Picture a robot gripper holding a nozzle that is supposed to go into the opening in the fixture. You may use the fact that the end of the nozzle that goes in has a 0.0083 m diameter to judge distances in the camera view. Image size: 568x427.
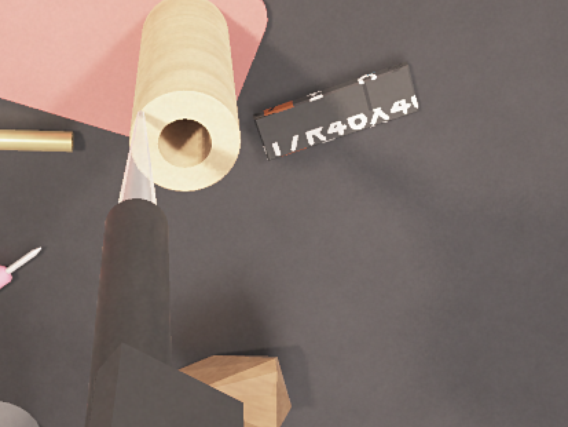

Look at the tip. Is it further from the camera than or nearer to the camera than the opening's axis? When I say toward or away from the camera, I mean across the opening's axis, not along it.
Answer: Nearer
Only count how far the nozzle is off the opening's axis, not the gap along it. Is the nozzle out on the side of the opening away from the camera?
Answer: No
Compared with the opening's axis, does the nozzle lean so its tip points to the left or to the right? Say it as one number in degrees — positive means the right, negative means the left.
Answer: -2
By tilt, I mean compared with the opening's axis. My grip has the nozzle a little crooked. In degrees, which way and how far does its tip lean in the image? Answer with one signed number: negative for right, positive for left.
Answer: 2°
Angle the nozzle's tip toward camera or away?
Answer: toward
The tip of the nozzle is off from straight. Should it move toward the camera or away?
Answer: toward
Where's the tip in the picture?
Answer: [140, 113]
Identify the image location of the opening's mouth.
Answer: [184, 143]
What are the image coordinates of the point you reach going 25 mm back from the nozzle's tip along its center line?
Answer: [139, 159]
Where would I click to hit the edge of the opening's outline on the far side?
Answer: [183, 167]
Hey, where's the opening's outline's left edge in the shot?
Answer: [157, 142]
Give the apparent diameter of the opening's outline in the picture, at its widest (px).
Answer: 54
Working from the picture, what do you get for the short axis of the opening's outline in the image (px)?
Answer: 49
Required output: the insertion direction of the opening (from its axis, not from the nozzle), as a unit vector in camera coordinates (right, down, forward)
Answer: [0.02, -0.60, 0.80]
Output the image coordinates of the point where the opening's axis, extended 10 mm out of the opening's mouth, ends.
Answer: [184, 163]
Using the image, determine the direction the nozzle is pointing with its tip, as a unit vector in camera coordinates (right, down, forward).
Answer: [-0.01, -0.56, 0.83]
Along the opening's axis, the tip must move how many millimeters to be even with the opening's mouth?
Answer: 0.2 mm
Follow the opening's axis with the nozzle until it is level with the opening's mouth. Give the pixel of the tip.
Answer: [140, 113]
